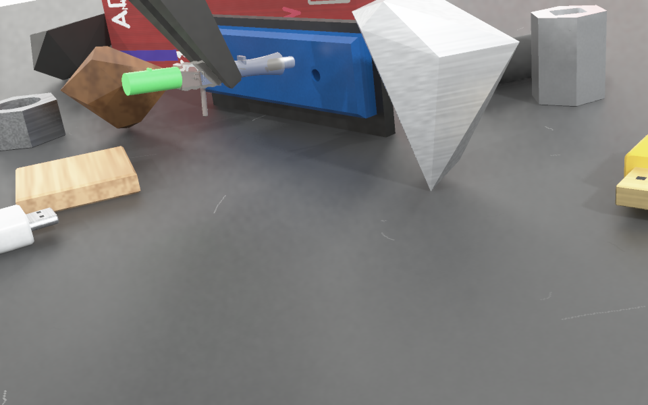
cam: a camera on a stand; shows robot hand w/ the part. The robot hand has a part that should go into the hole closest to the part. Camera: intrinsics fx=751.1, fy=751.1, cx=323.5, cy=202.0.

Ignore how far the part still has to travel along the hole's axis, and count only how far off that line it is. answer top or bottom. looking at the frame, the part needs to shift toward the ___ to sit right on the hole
bottom
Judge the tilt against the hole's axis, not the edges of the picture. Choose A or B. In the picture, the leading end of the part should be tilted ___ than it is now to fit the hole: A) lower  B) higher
B
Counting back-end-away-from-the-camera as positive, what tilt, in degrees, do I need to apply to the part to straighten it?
-6 degrees
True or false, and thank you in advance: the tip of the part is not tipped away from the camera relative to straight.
True
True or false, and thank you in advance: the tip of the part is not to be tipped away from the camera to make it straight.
False
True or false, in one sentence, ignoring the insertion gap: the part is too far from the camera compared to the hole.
True, it is too far from the camera.
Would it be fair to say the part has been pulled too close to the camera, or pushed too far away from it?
pushed
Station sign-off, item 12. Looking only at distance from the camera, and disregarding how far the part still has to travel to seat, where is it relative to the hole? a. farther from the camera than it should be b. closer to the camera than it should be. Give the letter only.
a
